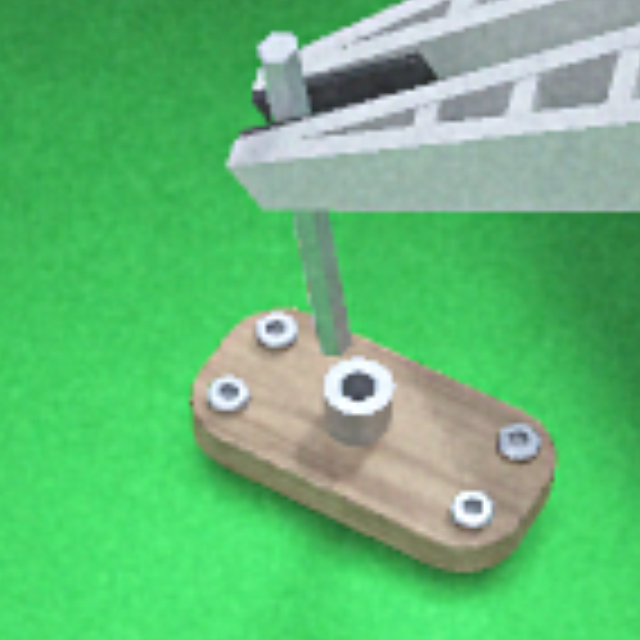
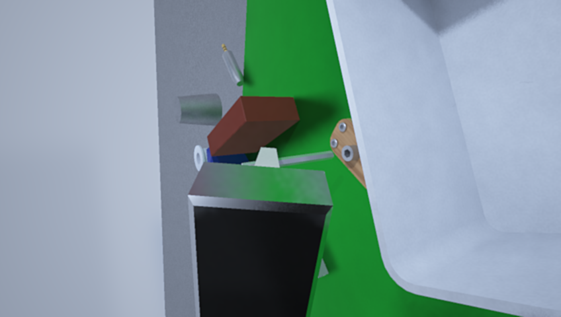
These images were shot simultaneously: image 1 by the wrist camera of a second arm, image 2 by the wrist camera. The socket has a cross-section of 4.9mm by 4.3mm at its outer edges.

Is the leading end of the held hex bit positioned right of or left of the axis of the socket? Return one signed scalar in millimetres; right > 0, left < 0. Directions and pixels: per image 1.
-2.9
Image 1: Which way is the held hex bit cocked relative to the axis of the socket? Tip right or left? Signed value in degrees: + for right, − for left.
8
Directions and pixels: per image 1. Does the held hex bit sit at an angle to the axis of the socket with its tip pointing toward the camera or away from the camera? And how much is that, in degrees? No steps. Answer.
Away, 4°
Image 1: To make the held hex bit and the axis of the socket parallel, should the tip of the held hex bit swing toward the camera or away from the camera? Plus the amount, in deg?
Toward, 4°
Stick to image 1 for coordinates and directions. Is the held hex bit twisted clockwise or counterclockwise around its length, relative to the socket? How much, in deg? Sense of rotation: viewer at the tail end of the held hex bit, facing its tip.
Unclear from this view: probably between 9° counterclockwise and 38° counterclockwise. I'd look again from closer, or from another side.
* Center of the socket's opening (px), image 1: (358, 386)
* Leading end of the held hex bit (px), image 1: (335, 344)
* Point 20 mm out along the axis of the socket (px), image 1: (364, 272)
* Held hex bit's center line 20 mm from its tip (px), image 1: (314, 234)
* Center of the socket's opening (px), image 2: (347, 153)
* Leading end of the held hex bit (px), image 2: (331, 154)
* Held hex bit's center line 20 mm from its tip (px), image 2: (298, 159)
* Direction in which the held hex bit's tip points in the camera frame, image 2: [0.90, -0.13, 0.41]
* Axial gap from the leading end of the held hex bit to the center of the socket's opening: 8.3 mm
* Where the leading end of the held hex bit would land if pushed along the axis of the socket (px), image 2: (343, 153)
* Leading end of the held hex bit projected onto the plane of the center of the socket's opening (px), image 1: (333, 389)
